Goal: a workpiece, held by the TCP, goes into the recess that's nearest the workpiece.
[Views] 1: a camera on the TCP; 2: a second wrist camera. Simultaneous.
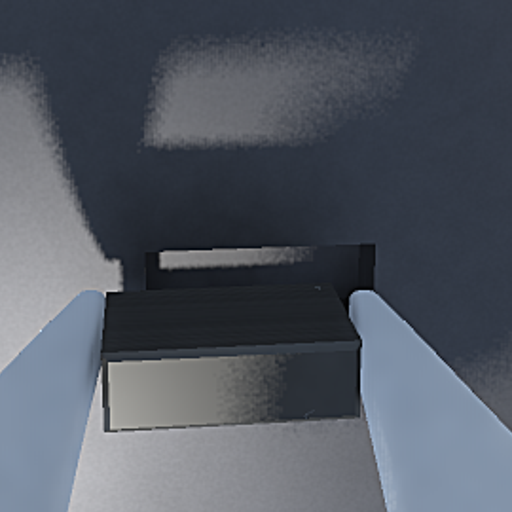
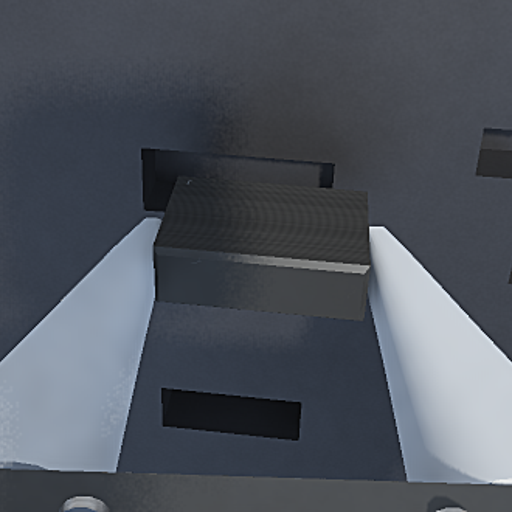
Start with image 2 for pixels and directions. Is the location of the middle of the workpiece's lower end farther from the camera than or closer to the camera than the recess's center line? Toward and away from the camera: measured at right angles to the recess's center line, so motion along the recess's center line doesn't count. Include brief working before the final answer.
Image 2: leading end at x=271, y=206, recess at x=236, y=187
Image 1: leading end at x=219, y=319, recess at x=261, y=289
Let g be the gap along the axis, d the offset away from image 2's camera, and s the offset to the right in image 2
s ≈ 7.3 mm
In image 2 it looks 1.9 mm out along the axis: 0.54 g + 0.84 d - 0.04 s = 1.9
In image 1 it looks 2.4 mm out along the axis: 0.42 g - 0.83 d - 0.38 s = 2.4
Solving: g = 7.7 mm, d = -2.3 mm
Answer: Closer

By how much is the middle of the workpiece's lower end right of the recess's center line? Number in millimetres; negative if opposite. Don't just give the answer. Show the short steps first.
Leading end at x=271, y=206, recess at x=236, y=187
Gap along the axis ≈ 7.6 mm
Pushed straight in, it lands at x=274, y=185
Its miss has a component of 37.2 px right
Scale that way ≈ 5.09 px/mm
Offset = 37.2 / 5.09 = 7.3 mm
Answer: +7.3

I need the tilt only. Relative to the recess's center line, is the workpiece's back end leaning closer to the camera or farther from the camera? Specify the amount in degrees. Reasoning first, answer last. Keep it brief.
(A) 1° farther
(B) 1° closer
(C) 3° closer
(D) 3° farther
If it were straight, the workpiece would be seen about 34° from end-on
It's seen about 35° from end-on
Its back end leans 35 - 34 = 1° farther from the camera, so its leading end points closer to the camera
Answer: A
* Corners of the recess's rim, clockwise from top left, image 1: x=144, y=252, x=375, y=243, x=372, y=325, x=147, y=335
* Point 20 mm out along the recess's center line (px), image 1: x=279, y=346
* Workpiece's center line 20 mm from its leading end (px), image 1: x=232, y=380
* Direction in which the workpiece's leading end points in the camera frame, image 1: [-0.09, -0.22, 0.97]
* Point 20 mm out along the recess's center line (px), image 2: x=221, y=249
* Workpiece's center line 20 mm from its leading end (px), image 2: x=260, y=277
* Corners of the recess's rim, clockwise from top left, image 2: x=141, y=147, x=334, y=163, x=329, y=226, x=143, y=210
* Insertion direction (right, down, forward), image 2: [0.10, -0.42, 0.90]
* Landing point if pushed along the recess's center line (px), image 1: x=215, y=299

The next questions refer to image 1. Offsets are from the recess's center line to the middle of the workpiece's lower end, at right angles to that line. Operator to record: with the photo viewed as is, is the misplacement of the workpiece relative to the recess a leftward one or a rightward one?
Leftward
